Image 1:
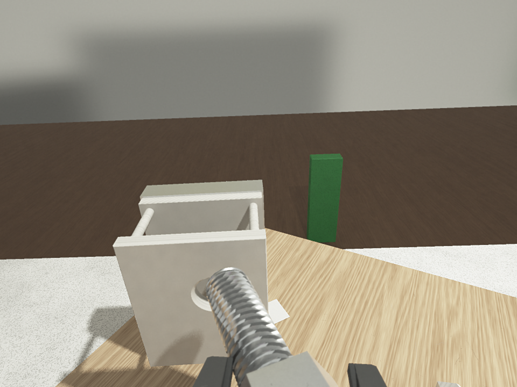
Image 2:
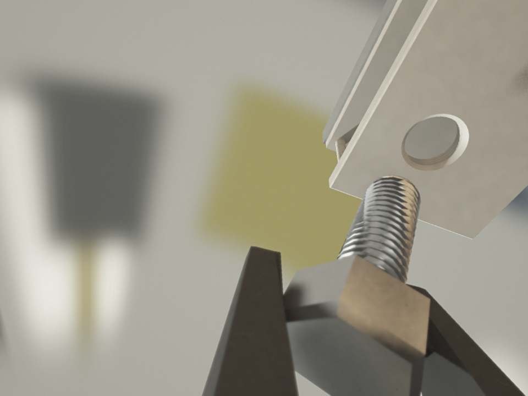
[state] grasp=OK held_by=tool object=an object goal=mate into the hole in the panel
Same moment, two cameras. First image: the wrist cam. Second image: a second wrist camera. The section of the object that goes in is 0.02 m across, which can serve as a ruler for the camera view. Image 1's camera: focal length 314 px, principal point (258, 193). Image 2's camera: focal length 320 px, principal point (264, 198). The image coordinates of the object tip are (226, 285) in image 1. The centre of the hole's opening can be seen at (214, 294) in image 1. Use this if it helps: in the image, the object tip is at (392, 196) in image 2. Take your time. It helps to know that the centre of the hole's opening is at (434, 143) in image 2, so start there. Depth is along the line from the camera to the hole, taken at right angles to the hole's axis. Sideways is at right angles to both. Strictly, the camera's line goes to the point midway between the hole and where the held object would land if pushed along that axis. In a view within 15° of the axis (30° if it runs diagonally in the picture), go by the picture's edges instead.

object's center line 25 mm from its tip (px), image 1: (244, 323)
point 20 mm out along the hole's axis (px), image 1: (210, 327)
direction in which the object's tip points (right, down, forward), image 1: [-0.35, -0.33, 0.87]
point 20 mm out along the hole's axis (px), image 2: (452, 169)
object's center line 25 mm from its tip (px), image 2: (381, 234)
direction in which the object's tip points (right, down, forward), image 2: [0.45, -0.50, 0.74]
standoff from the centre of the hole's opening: 15 mm
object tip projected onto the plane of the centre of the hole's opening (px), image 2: (385, 177)
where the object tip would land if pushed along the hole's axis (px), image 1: (228, 263)

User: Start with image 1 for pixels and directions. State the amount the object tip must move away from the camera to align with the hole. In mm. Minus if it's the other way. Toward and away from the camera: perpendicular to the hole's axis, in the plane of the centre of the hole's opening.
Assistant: 21

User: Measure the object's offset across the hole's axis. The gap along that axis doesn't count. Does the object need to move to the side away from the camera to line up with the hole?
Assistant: Yes

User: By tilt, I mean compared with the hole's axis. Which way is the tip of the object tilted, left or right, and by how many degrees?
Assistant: Left, 18 degrees

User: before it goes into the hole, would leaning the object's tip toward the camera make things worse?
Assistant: no

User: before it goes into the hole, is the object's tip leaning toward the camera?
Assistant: no

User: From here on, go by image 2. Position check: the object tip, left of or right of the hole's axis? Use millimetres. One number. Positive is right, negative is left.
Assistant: -22

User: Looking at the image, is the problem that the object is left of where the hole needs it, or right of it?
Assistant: It's left of it.
